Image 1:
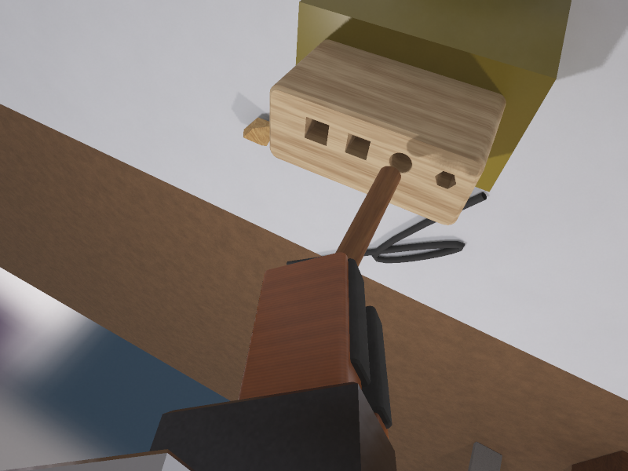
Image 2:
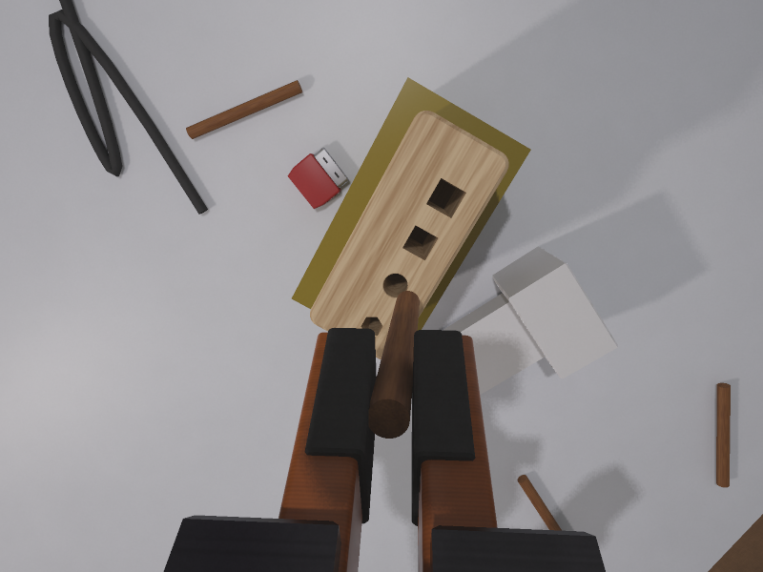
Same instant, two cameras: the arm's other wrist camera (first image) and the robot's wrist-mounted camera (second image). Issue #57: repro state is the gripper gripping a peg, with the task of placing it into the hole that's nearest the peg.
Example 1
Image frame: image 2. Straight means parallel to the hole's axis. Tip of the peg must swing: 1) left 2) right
1
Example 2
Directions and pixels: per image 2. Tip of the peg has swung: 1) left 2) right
2
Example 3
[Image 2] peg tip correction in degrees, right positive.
-3
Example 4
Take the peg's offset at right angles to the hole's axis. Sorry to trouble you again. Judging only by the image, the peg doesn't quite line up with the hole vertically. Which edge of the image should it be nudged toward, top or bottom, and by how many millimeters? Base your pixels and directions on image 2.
Top, 2.1 mm
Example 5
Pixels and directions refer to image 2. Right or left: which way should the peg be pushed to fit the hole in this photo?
It should be pushed to the left.
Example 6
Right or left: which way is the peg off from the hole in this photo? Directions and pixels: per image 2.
It's off to the right.
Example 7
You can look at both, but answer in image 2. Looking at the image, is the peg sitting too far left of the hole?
No
